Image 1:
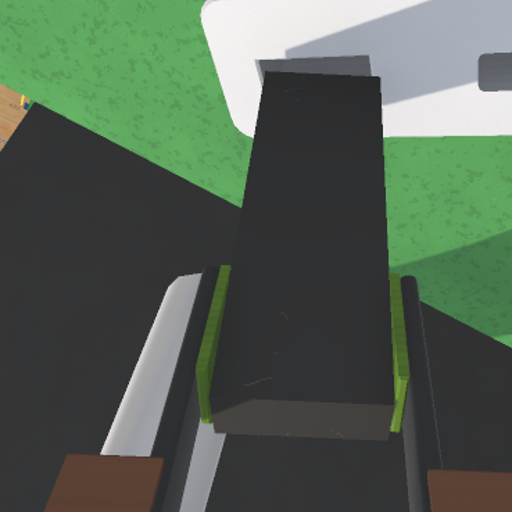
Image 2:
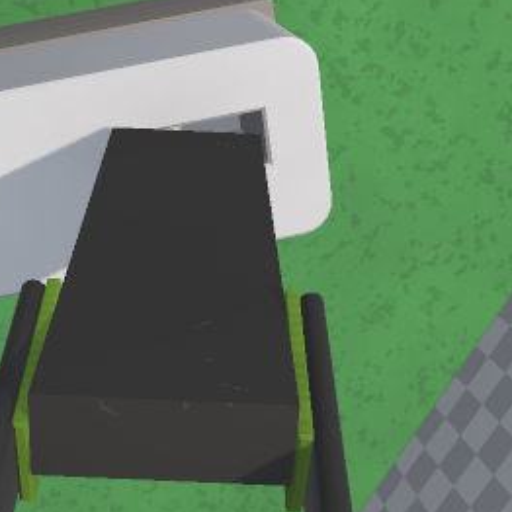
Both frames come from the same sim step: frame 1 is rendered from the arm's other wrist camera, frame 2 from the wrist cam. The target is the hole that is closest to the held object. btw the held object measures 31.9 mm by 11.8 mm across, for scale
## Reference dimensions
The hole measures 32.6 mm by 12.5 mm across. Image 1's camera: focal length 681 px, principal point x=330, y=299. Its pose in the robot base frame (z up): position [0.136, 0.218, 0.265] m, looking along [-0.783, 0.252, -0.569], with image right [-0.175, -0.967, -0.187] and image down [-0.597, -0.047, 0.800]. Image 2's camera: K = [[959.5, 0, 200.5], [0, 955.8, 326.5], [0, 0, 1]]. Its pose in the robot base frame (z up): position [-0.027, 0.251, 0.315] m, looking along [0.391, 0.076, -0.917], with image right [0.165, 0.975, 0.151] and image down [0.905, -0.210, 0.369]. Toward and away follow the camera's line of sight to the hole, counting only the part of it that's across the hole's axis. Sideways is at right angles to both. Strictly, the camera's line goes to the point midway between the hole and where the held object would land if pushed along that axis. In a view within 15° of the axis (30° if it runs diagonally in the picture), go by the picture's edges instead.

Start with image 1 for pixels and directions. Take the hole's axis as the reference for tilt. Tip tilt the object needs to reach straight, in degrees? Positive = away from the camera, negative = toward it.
-5°

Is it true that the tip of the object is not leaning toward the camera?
Yes

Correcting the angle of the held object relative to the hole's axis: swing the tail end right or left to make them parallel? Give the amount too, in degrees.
9° left

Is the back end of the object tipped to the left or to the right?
right

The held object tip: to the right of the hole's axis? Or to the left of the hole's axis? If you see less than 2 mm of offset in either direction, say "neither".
right

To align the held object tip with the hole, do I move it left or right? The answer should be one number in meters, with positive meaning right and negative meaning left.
-0.0031

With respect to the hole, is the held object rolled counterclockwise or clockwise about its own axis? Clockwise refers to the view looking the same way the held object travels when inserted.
clockwise

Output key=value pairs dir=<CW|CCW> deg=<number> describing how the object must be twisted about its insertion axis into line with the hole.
dir=CCW deg=11
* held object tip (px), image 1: x=322, y=92
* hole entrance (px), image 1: x=315, y=78
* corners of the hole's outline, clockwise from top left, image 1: x=257, y=61, x=368, y=56, x=373, y=96, x=267, y=99
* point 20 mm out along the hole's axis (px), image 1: x=299, y=119
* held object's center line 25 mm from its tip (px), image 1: x=319, y=145
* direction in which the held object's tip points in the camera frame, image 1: [0.03, -0.74, 0.67]
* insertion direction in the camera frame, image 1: [0.20, -0.75, 0.62]
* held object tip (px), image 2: x=185, y=156
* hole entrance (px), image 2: x=195, y=151
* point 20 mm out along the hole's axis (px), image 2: x=210, y=178
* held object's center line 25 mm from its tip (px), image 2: x=182, y=197
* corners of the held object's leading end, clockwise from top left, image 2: x=112, y=127, x=260, y=134, x=256, y=185, x=112, y=179
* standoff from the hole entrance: 0.0057 m
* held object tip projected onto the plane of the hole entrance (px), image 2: x=181, y=149
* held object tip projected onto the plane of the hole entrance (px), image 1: x=326, y=81

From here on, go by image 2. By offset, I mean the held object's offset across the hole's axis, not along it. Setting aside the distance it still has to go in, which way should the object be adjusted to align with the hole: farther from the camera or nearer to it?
Farther

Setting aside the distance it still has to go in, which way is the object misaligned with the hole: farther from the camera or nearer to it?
Nearer
